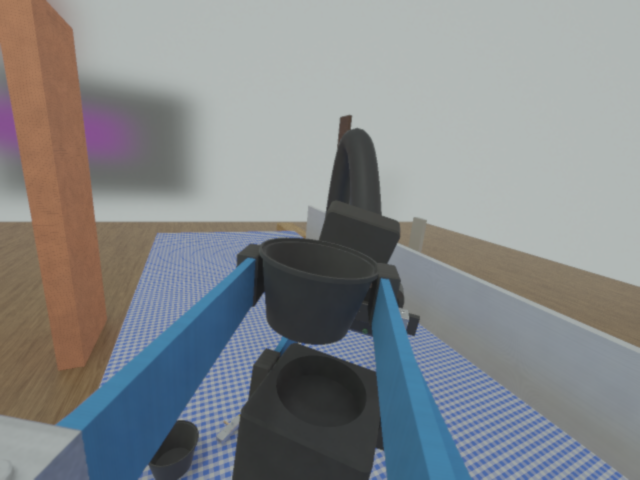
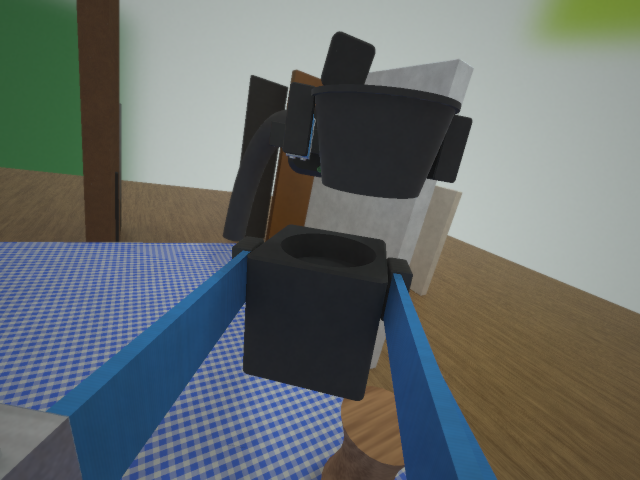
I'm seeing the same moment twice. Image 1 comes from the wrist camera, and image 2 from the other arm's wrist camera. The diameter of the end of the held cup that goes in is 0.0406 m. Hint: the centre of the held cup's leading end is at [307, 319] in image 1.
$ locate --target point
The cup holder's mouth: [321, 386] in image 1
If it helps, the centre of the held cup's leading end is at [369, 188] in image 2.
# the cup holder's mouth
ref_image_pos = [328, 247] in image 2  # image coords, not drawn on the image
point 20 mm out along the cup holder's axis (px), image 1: [329, 351]
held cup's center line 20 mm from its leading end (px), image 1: [315, 282]
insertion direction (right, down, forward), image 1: [-0.18, 0.95, 0.26]
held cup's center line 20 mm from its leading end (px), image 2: [377, 138]
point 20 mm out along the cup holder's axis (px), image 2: [334, 206]
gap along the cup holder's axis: 30.7 mm
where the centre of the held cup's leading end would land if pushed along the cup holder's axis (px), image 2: [358, 255]
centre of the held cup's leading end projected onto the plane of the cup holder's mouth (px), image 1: [298, 371]

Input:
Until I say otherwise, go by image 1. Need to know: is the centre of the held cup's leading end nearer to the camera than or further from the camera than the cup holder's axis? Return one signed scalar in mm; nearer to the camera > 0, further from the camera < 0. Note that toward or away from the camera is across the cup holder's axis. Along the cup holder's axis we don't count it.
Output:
-6.2

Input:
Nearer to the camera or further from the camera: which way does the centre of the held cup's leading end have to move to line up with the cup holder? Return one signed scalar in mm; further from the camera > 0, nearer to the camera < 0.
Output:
-6.2
